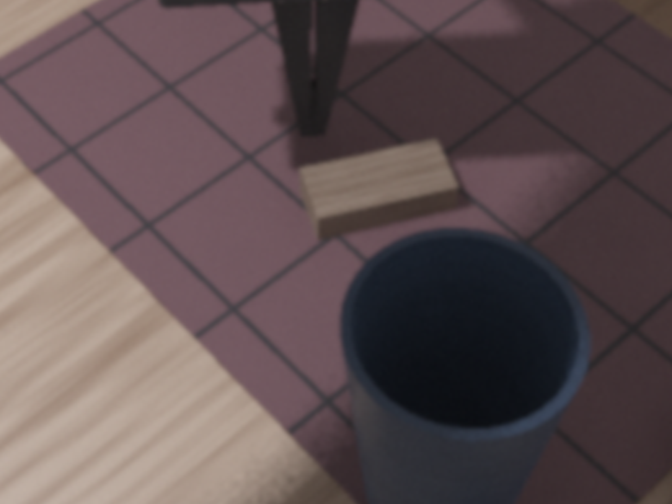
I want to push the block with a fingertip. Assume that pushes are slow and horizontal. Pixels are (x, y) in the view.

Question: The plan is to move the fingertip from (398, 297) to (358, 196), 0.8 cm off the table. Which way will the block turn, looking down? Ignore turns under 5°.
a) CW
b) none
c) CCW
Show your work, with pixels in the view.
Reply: In the view, it goes mostly up.
The center of mass is at (377, 188).
The push's line passes left of the center of mass.
Pushing up, left of the center of mass, turns it clockwise.
Answer: a
